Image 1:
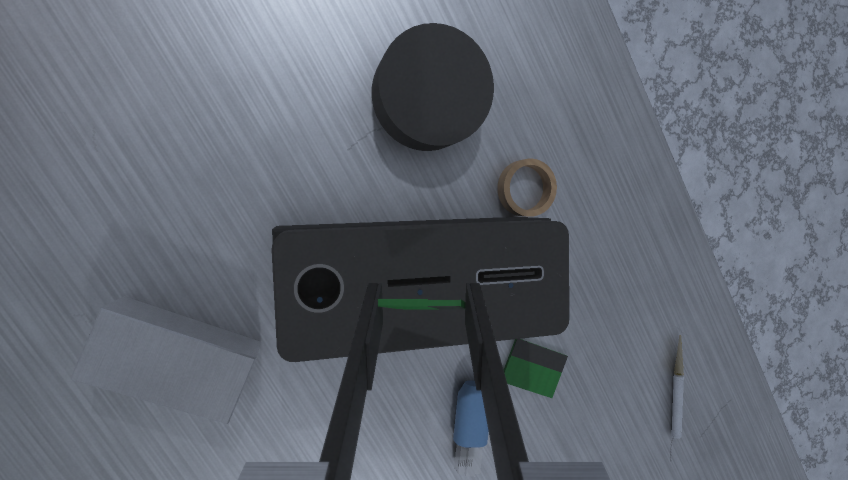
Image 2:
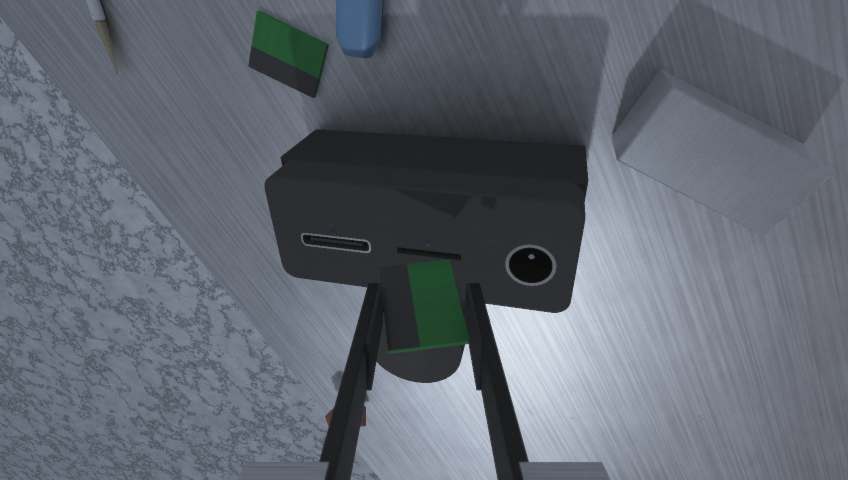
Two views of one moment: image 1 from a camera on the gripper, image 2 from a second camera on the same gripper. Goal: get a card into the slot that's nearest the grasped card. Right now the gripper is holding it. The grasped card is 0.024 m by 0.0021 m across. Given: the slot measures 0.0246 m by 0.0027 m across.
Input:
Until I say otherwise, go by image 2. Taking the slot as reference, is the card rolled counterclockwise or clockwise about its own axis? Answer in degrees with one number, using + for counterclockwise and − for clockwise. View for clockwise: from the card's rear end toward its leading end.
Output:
-3

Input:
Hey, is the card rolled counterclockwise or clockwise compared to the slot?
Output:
Clockwise

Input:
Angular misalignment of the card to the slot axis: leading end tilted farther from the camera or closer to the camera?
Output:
Closer

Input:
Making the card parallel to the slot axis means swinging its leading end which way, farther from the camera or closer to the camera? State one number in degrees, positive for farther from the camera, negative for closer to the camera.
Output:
6

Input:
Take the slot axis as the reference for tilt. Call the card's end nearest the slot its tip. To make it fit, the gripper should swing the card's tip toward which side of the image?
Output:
Right

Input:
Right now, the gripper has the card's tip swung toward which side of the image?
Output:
Left

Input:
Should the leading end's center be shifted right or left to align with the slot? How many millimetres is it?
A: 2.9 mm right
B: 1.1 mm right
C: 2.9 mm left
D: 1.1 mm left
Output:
A

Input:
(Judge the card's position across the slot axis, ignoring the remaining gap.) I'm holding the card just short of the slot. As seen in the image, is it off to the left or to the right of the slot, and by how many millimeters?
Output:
To the left, 2.9 mm

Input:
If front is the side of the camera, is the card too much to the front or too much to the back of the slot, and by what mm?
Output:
Too much to the front, 5.6 mm.

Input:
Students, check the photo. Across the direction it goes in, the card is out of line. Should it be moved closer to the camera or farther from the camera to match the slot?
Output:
Farther

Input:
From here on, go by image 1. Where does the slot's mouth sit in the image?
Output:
(419, 281)

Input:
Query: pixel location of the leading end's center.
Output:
(433, 306)

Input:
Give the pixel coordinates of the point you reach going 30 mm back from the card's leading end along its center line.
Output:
(419, 303)

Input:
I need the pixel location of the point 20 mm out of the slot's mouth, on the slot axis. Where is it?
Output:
(433, 290)

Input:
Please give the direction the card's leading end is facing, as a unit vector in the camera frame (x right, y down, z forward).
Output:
[0.15, 0.17, 0.97]

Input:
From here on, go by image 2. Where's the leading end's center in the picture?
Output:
(414, 264)

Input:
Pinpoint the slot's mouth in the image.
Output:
(428, 253)

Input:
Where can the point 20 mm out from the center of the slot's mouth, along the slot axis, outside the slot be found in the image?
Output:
(414, 286)

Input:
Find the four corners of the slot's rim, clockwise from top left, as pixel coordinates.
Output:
(396, 247), (460, 254), (460, 260), (397, 252)

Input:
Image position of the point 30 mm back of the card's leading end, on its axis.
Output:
(428, 341)

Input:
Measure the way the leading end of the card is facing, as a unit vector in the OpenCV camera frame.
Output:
[-0.15, -0.72, 0.68]

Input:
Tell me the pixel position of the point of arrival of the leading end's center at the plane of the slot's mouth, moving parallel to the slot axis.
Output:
(426, 239)

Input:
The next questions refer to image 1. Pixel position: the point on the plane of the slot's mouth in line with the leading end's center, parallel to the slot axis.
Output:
(421, 297)
